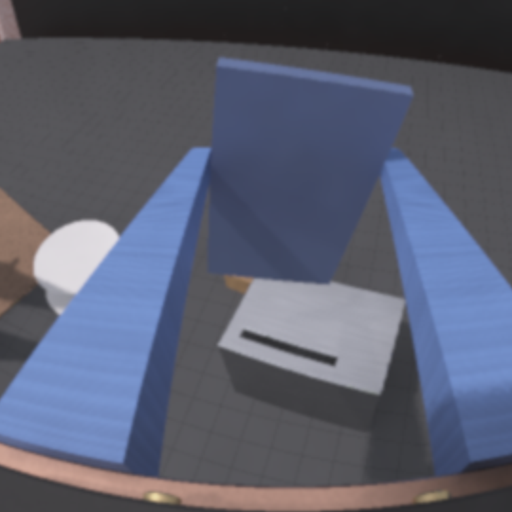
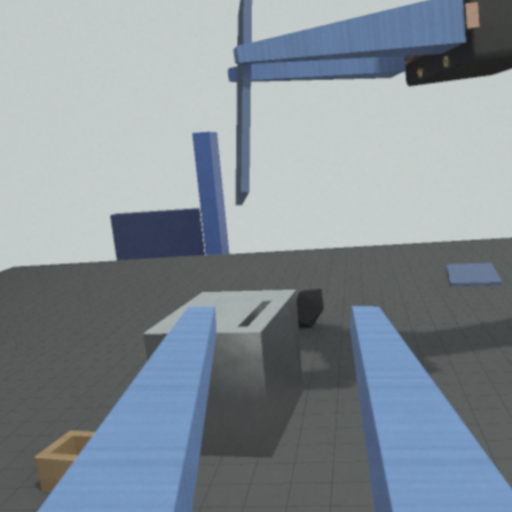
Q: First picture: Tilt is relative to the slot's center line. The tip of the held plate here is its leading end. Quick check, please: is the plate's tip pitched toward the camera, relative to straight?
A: No

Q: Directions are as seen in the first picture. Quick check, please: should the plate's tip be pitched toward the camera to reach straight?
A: Yes

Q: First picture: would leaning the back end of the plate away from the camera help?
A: yes

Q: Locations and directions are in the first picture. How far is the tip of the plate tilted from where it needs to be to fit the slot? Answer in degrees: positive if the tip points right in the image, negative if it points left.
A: -10°

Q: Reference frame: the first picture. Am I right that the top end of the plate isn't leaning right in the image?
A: No

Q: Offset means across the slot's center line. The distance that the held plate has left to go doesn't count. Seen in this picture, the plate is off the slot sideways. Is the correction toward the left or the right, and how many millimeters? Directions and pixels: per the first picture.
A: Toward the right, 5 mm

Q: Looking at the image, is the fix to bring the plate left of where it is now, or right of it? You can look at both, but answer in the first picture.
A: The fix is to bring it right.

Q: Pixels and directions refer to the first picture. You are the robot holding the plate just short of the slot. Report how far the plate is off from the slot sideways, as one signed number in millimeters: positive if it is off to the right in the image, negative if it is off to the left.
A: -5 mm

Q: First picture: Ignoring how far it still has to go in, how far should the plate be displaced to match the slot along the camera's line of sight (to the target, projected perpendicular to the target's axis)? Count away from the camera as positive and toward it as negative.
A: -2 mm

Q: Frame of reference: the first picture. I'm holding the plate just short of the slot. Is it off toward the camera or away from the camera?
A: It's off away from the camera.

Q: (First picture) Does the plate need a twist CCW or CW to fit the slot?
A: It needs a 20° twist CW.

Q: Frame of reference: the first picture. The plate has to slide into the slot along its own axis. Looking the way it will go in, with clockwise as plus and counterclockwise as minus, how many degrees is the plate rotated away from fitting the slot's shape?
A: -20°
